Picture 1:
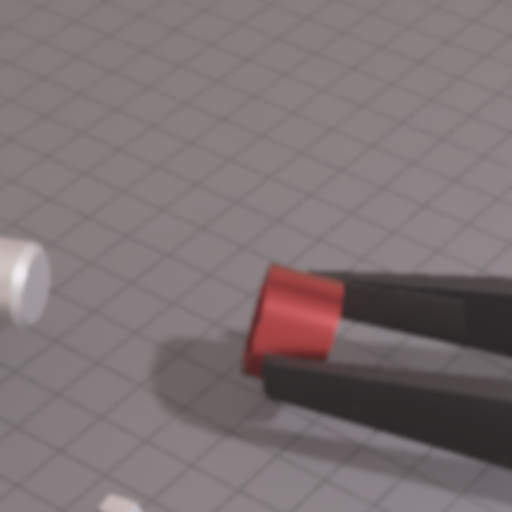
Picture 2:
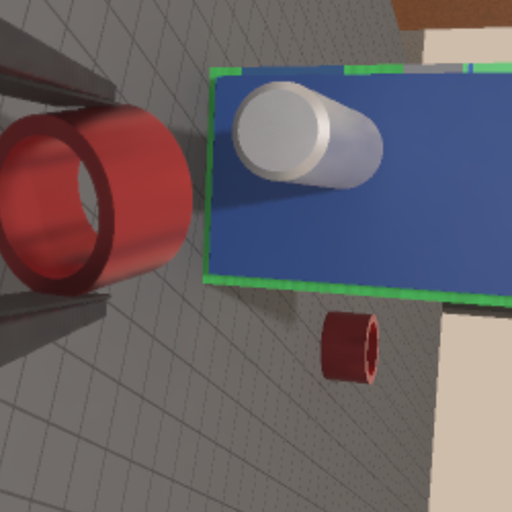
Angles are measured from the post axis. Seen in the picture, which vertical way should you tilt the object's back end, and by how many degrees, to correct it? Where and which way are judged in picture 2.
Up, 13°

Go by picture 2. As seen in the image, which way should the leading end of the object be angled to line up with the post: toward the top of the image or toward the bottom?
bottom

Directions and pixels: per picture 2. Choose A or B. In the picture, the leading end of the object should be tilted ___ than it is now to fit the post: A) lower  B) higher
A

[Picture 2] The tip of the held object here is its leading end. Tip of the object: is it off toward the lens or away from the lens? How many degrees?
Toward the lens, 16°

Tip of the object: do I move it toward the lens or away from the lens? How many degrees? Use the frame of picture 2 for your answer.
Away from the lens, 16°

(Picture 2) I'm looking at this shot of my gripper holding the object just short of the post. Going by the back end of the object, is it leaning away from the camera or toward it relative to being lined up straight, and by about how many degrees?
Away from the camera, 16°

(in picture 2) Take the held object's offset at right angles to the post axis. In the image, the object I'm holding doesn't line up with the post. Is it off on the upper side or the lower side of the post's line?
lower

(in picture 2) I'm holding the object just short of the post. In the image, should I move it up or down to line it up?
up

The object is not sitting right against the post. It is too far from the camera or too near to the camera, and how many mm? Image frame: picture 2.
Too far from the camera, by 9.2 mm.
